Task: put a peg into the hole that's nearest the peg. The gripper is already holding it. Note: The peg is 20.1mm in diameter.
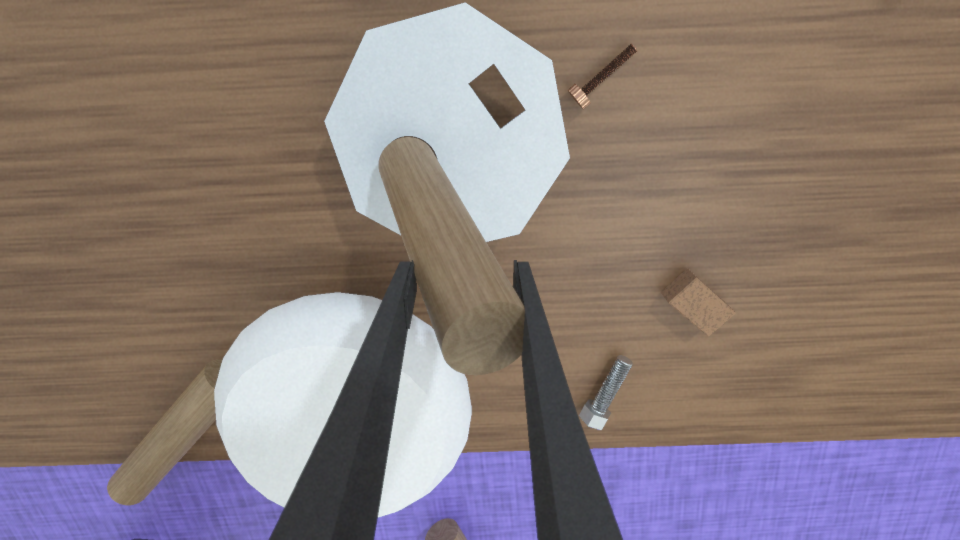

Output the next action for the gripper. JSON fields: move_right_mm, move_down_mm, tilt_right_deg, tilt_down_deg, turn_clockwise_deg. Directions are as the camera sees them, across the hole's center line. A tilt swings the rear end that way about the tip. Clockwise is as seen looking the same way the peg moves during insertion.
{"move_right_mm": 0.1, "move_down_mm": 1.3, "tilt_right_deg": -17, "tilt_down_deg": -12, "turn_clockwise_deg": 0}
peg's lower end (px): (407, 164)
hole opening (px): (409, 164)
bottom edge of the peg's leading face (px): (407, 190)
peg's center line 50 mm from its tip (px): (440, 235)
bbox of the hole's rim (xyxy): [381, 135, 438, 192]
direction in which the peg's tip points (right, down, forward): [-0.29, -0.55, 0.78]
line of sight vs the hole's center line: 14°
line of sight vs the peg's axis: 25°
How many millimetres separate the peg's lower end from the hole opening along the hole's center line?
Can't tell exactly when looking along the axis: roughly 0 to 13 mm. A look from the side would settle it.
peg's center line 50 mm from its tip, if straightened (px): (381, 203)
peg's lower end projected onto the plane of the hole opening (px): (409, 161)
